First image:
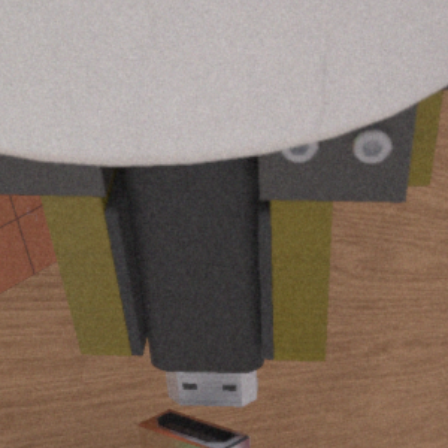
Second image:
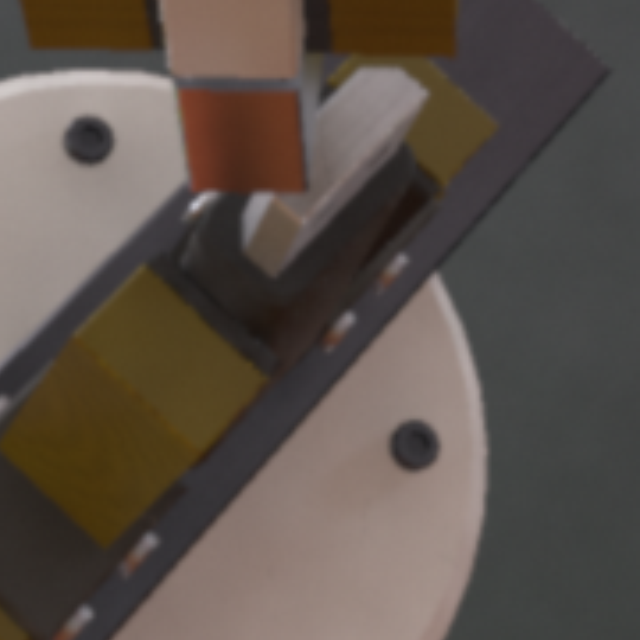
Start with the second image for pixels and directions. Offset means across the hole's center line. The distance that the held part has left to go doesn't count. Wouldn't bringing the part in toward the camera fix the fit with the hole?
No

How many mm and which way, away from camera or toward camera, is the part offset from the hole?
1.0 mm toward the camera.

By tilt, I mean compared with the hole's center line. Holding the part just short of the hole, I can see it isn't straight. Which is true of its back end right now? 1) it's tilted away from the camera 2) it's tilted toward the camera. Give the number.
1

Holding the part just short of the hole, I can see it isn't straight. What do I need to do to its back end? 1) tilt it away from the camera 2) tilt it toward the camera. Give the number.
2

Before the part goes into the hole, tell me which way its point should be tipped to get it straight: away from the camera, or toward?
Away

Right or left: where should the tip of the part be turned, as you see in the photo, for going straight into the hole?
left

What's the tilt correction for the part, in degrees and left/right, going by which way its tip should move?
15° left

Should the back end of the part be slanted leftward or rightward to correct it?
It should be slanted rightward.

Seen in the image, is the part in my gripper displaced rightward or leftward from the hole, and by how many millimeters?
Rightward, 5.0 mm

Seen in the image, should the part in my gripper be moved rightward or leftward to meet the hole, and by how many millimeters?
Leftward, 5.0 mm
